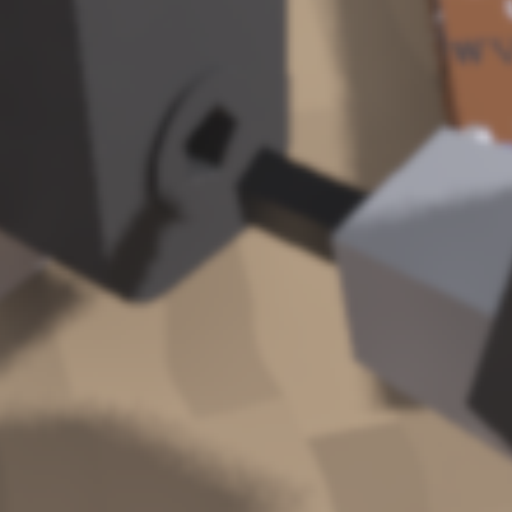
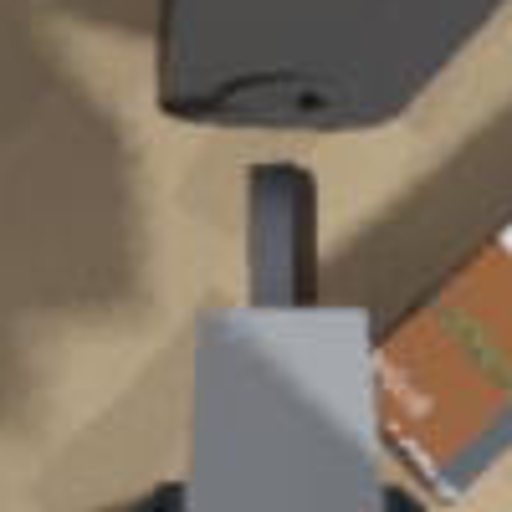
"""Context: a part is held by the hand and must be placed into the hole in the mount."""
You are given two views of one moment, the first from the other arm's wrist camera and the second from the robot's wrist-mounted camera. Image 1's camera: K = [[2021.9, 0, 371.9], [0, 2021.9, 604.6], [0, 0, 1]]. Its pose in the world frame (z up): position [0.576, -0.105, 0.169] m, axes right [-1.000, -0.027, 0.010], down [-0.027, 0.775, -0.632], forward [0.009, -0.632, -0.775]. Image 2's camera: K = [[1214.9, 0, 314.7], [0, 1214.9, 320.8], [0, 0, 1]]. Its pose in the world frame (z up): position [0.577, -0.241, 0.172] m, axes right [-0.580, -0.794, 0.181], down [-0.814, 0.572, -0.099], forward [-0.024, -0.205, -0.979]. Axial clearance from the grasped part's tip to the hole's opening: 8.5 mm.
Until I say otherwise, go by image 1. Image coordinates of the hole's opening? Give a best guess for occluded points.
[210, 144]
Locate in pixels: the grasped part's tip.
[258, 183]
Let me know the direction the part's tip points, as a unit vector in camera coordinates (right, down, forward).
[-0.79, -0.44, 0.43]
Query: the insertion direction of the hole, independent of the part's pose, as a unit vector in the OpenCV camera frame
[-0.79, -0.48, 0.38]
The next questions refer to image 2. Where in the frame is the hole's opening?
[293, 103]
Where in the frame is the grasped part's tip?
[277, 171]
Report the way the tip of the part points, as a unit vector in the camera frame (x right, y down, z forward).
[-0.01, -0.99, 0.16]
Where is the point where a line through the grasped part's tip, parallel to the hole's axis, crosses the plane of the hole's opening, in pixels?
[278, 102]
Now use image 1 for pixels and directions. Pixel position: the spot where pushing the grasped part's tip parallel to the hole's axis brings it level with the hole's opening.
[198, 151]
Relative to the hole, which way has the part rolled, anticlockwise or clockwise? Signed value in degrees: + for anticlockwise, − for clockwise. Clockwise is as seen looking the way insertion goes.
7
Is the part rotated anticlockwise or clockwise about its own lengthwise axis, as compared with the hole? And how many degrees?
anticlockwise, 7°
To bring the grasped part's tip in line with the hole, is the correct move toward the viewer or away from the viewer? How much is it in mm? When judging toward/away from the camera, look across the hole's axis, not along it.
away, 1.4 mm
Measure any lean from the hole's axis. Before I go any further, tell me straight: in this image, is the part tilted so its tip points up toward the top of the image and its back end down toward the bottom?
No
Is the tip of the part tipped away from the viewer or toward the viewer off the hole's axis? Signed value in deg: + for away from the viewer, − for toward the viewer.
2
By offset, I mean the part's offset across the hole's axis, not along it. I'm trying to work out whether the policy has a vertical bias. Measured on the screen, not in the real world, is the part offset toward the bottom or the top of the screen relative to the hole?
Bottom
